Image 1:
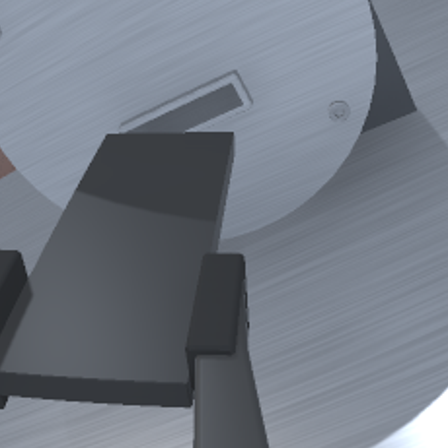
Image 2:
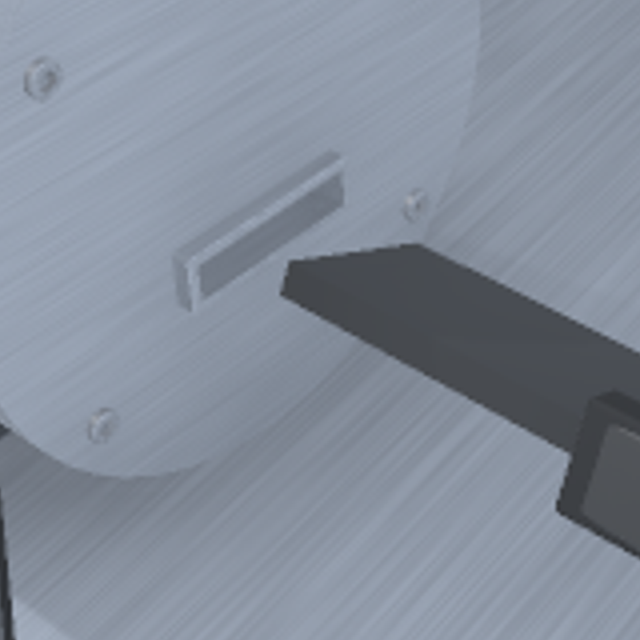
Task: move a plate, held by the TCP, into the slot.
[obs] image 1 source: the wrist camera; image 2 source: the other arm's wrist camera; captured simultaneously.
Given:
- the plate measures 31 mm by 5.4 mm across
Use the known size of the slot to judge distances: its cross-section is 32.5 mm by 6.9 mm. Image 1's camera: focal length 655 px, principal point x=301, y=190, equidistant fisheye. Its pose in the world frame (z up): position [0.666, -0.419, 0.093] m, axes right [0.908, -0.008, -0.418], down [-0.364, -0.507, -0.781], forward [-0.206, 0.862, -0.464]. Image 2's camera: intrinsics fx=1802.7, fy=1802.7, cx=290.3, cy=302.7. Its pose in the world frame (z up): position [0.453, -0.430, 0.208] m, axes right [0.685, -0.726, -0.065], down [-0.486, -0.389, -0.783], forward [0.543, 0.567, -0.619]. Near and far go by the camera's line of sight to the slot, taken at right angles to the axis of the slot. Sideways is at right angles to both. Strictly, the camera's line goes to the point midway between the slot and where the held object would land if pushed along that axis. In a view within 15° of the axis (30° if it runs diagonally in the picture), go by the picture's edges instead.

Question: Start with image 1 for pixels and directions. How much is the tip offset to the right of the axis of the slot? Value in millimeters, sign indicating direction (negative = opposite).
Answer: -0.9

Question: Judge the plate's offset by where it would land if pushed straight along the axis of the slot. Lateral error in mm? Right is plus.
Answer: -0.9 mm

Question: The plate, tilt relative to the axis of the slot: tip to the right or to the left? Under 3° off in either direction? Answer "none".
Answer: none

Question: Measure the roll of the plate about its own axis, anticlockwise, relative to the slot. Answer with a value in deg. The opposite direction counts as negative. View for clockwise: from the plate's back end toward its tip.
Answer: -24.8

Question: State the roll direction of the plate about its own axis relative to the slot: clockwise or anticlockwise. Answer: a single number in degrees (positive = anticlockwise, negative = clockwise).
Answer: -24.8

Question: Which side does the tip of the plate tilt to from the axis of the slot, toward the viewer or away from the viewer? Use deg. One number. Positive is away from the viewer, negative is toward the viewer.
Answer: -0.5
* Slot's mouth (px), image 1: x=183, y=118
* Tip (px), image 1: x=170, y=142
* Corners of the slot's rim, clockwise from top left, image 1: x=125, y=132, x=231, y=82, x=244, y=104, x=138, y=152
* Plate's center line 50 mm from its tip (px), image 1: x=123, y=270
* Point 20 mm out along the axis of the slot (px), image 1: x=170, y=153
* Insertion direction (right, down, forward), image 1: [-0.01, -0.51, 0.86]
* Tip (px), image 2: x=350, y=267
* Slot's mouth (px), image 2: x=273, y=234
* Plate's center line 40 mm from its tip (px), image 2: x=563, y=378
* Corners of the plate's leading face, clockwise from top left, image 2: x=287, y=260, x=416, y=242, x=407, y=273, x=279, y=295
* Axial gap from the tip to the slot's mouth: 16.2 mm
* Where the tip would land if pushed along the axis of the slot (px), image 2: x=273, y=228
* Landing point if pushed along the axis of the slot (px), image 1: x=180, y=114

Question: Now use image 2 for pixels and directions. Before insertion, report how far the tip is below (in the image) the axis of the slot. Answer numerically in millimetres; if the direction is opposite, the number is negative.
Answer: -0.8
